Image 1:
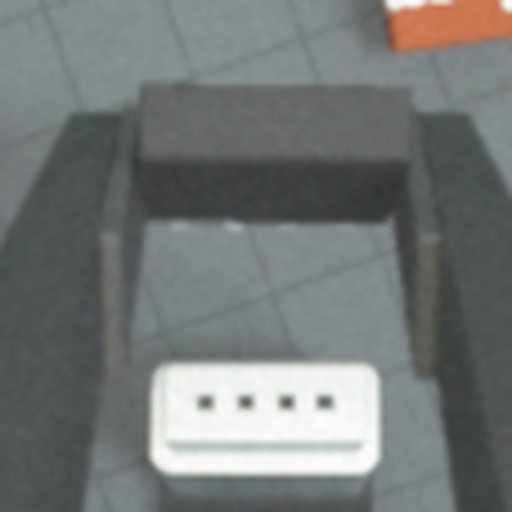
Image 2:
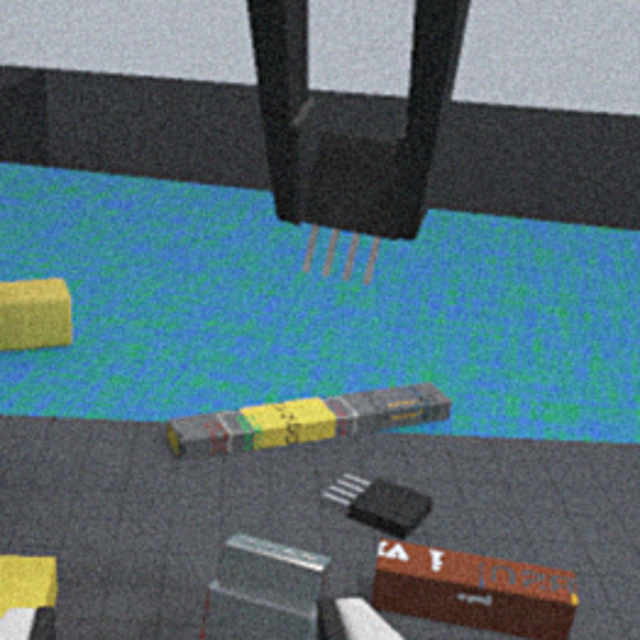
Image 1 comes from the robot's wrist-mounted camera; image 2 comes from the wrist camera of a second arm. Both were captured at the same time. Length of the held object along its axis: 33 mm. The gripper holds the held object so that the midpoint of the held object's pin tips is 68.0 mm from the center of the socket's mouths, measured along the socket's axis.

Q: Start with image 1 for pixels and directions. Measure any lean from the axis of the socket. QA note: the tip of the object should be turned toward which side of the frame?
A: Right
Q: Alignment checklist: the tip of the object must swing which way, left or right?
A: right
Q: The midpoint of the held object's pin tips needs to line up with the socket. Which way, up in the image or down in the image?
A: down
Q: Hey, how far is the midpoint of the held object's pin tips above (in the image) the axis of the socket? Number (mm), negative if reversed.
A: 7.2
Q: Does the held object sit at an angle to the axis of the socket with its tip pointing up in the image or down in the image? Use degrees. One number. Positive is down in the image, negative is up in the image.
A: 0
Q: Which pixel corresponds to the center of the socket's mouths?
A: [265, 402]
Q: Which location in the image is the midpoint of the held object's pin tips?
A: [261, 221]
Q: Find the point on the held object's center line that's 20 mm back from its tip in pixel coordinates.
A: [269, 165]
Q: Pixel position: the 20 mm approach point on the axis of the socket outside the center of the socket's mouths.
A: [264, 377]
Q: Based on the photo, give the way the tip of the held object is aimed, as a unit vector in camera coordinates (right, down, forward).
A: [-0.04, 0.28, 0.96]
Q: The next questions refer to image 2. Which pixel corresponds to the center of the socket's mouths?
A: [278, 549]
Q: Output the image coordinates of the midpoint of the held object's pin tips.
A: [335, 278]
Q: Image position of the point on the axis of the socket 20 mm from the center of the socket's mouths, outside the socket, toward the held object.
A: [293, 473]
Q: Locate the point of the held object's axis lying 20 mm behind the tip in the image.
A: [355, 194]
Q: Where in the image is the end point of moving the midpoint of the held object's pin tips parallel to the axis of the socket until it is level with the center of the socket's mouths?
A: [284, 543]
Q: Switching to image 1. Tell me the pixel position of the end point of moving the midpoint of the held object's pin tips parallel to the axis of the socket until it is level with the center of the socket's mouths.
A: [263, 346]
